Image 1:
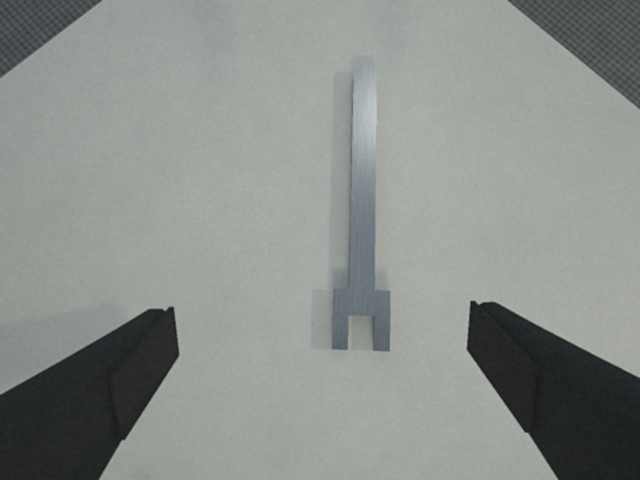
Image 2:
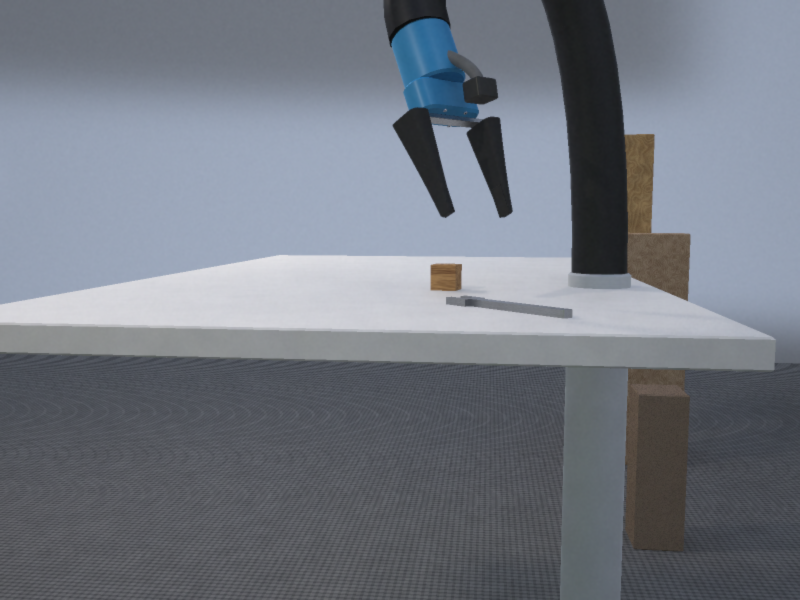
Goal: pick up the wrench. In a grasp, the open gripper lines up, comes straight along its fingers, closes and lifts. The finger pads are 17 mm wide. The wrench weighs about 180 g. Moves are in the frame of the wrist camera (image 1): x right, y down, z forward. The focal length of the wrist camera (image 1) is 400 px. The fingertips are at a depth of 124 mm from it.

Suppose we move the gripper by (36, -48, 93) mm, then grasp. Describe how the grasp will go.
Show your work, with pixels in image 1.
Open fingertips: (304, 203) and (470, 199)
Their height above the table: 20 mm
Way in: clear.
Between the pads: nothing. They close 9 mm short of it.
Answer: The fingers miss it, and close on air.

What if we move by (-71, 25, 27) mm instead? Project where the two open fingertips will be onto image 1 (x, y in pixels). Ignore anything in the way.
(14, 381) and (253, 376)

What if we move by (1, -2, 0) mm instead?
(179, 323) and (470, 317)
